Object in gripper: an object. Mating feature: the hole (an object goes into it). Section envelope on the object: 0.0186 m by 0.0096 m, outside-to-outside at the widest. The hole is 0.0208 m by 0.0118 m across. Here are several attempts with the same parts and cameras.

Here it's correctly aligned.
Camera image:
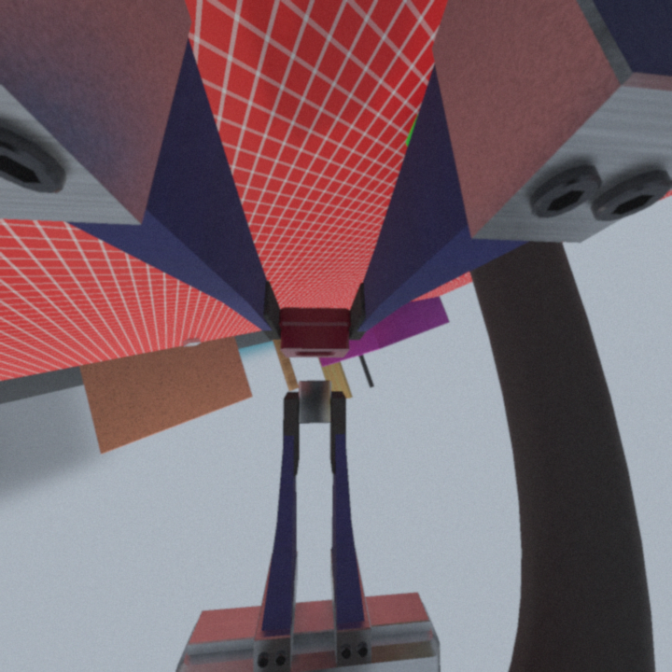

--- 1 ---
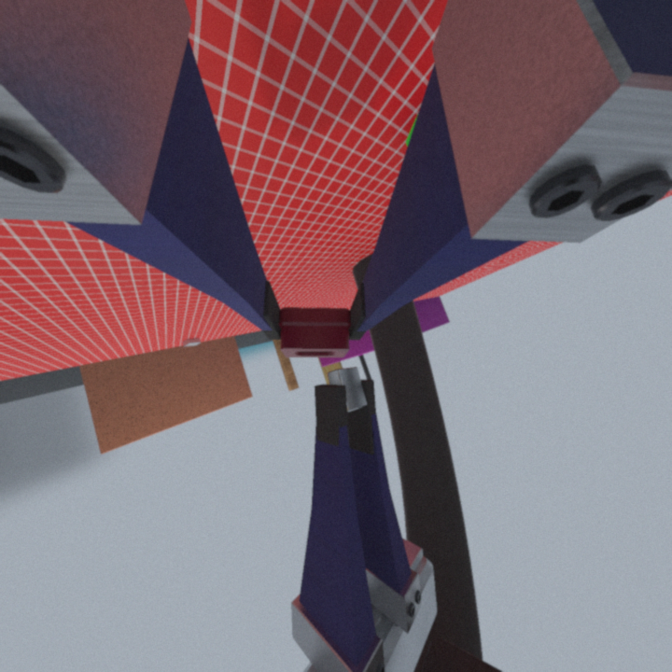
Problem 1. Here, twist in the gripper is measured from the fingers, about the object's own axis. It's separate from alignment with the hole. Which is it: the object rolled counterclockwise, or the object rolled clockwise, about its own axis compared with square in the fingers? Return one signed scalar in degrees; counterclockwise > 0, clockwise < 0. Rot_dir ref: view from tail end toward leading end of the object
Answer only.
0
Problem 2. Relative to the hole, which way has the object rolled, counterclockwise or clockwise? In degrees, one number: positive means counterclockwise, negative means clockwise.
-41
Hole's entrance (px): [315, 353]
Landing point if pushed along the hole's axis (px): [342, 352]
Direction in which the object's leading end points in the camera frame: [-0.22, -0.94, 0.24]

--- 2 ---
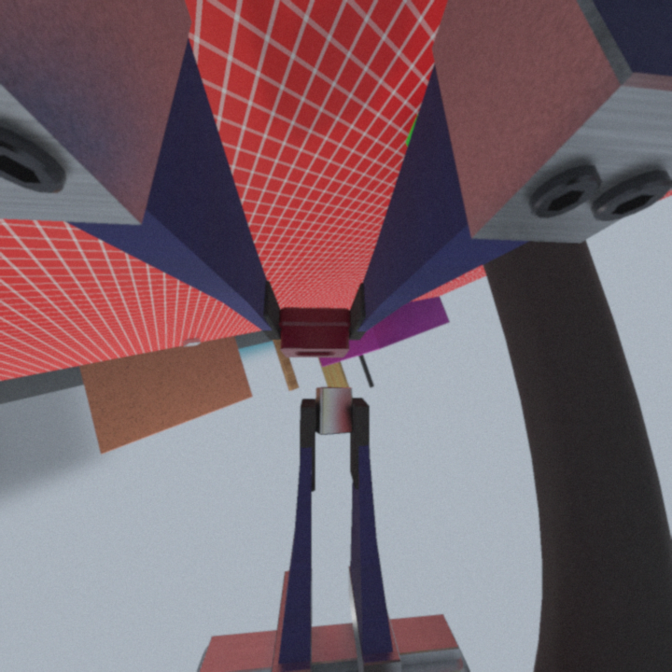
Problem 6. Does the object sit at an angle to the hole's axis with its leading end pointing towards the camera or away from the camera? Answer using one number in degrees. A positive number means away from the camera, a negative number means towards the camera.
0
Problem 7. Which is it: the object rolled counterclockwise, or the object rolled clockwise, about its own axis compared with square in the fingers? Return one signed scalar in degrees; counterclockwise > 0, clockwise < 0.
-19
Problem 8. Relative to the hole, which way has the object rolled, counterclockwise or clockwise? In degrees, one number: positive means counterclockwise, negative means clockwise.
-19
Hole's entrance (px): [315, 353]
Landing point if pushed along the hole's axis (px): [333, 350]
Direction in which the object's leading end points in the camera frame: [-0.01, -0.97, 0.25]

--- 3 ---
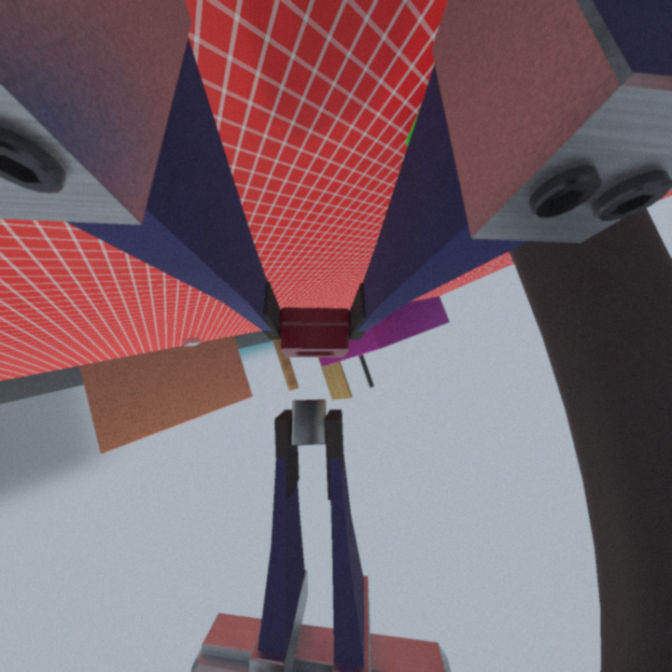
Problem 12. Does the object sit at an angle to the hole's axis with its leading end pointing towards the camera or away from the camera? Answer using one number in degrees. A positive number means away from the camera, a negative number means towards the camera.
0
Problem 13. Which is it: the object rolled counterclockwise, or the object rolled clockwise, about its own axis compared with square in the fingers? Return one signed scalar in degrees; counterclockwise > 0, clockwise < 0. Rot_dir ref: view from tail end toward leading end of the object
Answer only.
-13
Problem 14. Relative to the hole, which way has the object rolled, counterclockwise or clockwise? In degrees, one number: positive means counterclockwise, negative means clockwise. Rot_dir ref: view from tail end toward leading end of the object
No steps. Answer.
-1
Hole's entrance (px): [315, 353]
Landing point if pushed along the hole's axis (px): [309, 353]
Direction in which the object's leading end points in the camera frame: [-0.02, -0.97, 0.25]

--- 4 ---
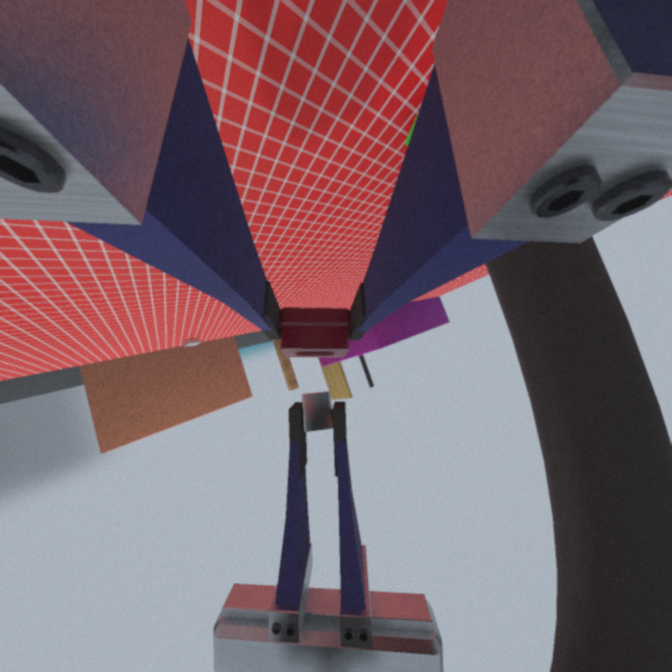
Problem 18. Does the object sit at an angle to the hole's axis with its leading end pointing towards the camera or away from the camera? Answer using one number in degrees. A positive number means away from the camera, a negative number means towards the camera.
5
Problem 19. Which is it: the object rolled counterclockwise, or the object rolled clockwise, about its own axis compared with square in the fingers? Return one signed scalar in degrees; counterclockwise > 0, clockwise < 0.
-8
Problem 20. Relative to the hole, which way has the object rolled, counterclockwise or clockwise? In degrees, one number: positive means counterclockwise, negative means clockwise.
1
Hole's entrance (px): [315, 353]
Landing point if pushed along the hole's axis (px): [316, 358]
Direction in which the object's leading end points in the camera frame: [-0.11, -0.94, 0.32]

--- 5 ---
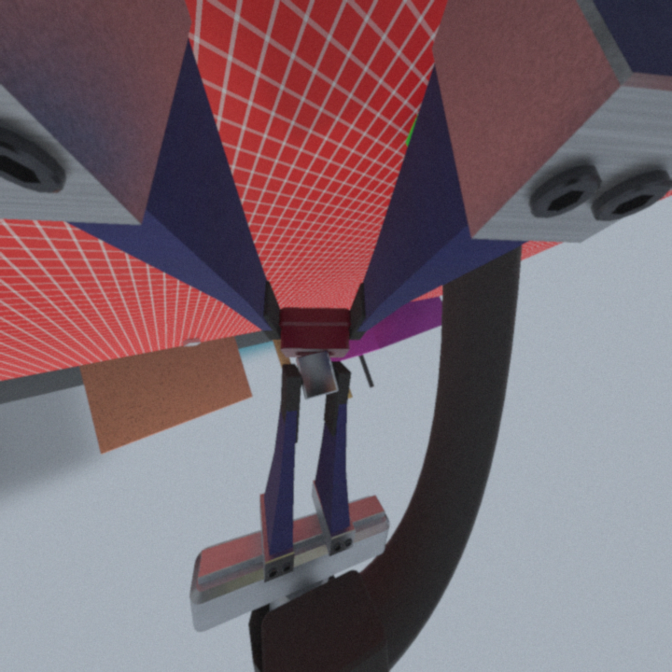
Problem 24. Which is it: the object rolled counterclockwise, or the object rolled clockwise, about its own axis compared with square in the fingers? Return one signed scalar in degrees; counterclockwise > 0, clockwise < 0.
15
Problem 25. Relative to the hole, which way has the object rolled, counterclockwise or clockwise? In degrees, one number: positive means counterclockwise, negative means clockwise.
-1
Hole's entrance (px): [315, 353]
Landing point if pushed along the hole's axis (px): [311, 351]
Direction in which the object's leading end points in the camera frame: [-0.26, -0.94, 0.23]

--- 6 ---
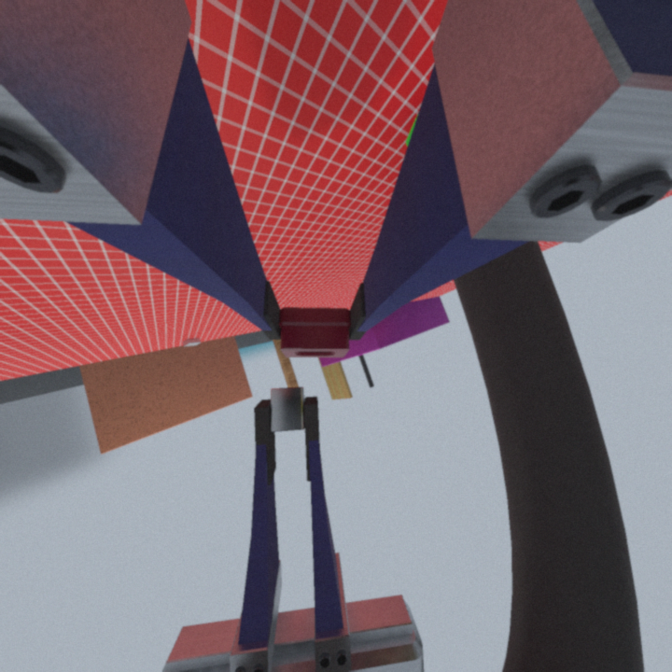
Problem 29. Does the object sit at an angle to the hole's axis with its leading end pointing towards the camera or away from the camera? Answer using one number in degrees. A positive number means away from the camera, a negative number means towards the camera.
1
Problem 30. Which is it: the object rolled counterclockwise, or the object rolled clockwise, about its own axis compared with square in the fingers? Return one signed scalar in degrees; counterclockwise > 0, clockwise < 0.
1
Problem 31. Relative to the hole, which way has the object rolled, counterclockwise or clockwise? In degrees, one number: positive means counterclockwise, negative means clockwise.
1
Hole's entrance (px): [315, 353]
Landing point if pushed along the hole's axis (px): [289, 354]
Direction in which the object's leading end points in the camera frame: [-0.06, -0.97, 0.25]

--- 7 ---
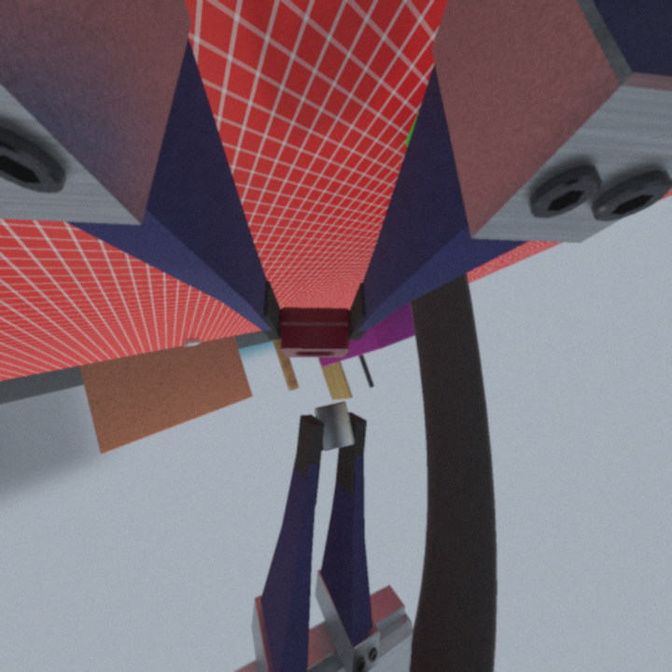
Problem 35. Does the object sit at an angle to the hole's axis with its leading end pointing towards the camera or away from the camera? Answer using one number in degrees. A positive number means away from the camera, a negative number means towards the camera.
-1
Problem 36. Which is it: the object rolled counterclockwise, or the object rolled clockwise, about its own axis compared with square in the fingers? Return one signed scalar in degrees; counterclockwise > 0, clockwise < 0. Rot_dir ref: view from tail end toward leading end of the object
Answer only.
27
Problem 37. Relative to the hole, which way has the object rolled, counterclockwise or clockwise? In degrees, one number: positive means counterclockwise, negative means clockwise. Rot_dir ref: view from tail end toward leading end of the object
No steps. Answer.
1
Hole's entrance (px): [315, 353]
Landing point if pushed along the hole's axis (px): [329, 354]
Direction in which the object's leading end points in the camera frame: [-0.21, -0.95, 0.23]
